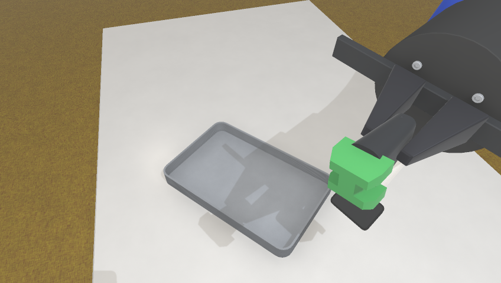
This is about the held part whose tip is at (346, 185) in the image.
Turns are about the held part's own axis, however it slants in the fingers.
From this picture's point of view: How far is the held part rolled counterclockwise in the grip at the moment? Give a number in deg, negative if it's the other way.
13
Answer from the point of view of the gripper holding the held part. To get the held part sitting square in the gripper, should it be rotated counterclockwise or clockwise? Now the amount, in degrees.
Counterclockwise, 13 degrees
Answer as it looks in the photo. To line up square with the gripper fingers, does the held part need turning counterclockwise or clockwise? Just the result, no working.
Clockwise
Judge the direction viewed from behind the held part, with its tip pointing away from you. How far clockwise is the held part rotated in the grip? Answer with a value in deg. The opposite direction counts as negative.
13
